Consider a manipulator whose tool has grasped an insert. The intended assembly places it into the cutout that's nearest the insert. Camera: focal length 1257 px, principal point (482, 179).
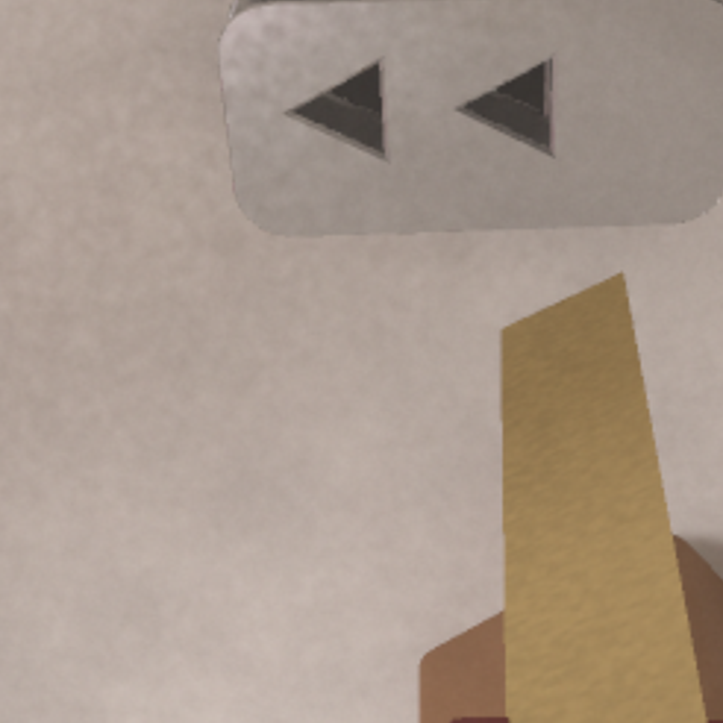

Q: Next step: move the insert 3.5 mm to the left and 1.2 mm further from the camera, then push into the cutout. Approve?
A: Not yet. Tilt the insert's tail end 2.1° to the right and 4.4° further from the camera, pivoting on its tip. Then make that move, and slide it straight in.
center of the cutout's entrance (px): (521, 107)
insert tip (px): (579, 329)
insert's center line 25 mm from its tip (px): (592, 438)
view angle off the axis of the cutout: 27.6°
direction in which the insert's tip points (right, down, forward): [0.01, -0.45, 0.89]
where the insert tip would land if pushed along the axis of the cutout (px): (538, 98)
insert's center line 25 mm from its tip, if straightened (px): (601, 448)
